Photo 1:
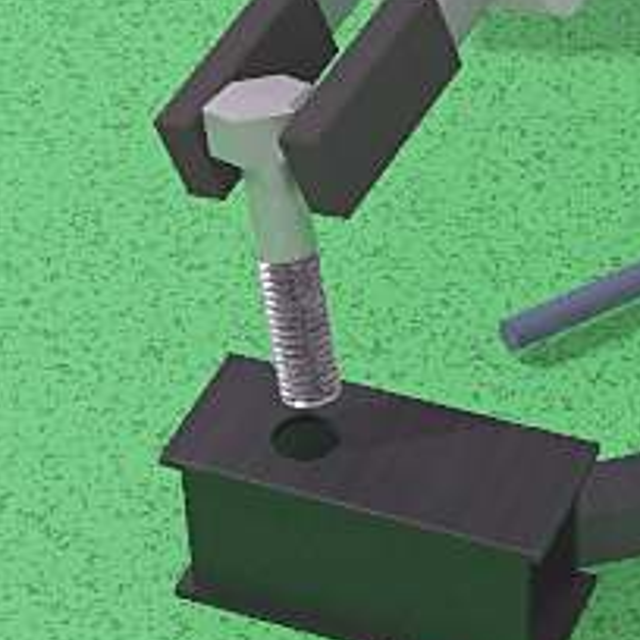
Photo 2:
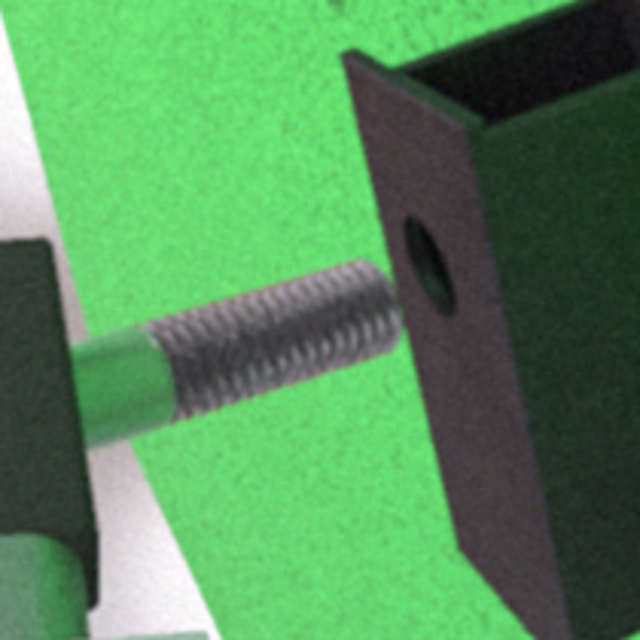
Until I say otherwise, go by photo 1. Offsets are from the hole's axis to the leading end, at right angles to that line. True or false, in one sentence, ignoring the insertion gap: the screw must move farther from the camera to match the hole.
False, it must not move farther from the camera.
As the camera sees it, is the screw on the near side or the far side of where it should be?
the far side
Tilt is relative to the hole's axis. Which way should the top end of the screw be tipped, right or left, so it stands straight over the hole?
It should be tipped right.
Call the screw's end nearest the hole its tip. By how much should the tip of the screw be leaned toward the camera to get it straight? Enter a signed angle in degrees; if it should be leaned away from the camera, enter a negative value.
-16°
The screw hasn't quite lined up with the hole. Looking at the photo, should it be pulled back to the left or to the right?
It should be pulled back to the left.
